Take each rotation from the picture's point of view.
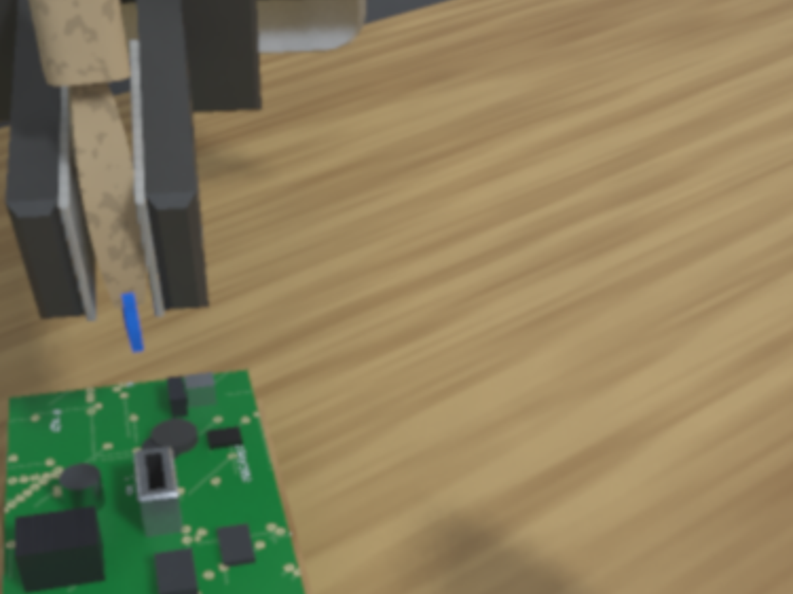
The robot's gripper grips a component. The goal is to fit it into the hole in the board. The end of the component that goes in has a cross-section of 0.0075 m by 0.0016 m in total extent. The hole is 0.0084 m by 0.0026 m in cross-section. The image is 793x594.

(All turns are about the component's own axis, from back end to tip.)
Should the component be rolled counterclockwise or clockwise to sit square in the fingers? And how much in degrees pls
Clockwise, 9 degrees
